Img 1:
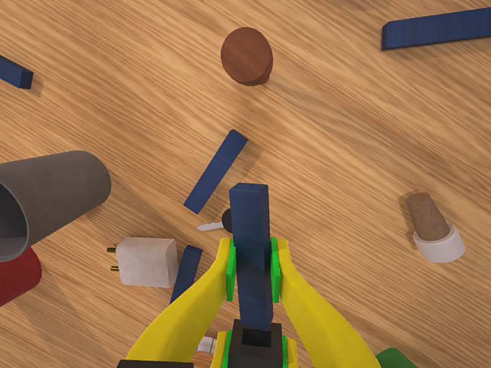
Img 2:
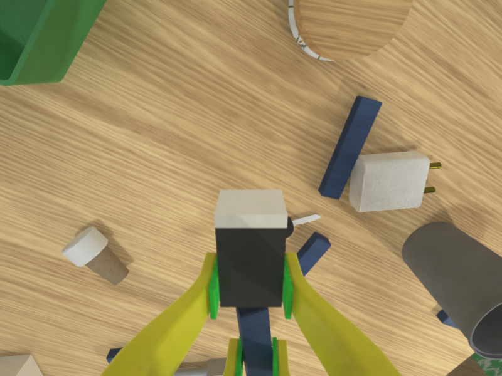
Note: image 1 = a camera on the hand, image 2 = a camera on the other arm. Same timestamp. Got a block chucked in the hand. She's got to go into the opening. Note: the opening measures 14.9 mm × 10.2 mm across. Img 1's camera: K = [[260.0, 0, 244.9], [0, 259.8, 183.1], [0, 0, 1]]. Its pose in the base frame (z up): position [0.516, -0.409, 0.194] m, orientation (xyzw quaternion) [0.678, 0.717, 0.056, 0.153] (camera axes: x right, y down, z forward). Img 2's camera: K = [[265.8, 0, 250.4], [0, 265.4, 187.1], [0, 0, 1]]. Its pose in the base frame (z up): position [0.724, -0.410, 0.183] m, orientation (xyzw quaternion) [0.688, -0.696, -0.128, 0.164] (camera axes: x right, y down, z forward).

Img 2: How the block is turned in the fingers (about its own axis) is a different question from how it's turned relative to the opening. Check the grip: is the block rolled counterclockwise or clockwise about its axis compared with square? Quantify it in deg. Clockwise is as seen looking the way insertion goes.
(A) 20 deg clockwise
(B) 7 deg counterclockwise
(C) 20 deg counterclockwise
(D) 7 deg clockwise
A
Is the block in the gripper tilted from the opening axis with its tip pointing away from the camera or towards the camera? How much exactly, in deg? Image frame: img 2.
Away, 2 deg
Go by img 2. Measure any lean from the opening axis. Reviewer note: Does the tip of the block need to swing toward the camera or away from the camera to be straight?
The tip needs to swing 2° toward the camera.
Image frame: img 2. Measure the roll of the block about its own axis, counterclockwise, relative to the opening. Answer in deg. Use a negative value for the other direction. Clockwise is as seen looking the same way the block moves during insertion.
-17
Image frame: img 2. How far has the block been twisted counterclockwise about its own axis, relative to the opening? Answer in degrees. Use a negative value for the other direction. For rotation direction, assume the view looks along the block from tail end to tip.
-17
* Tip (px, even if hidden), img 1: (257, 321)
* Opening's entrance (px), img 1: (256, 337)
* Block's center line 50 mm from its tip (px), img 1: (251, 233)
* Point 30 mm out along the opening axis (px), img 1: (259, 288)
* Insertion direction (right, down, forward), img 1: [-0.03, 0.96, 0.29]
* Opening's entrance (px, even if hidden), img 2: (250, 288)
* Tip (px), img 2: (251, 305)
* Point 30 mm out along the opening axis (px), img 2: (250, 332)
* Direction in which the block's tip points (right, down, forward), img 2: [-0.10, -0.92, -0.38]
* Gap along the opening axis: 10 mm
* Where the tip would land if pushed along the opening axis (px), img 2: (251, 288)
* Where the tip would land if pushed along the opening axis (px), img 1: (256, 337)
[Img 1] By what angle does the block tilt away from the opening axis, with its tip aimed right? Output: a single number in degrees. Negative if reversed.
6
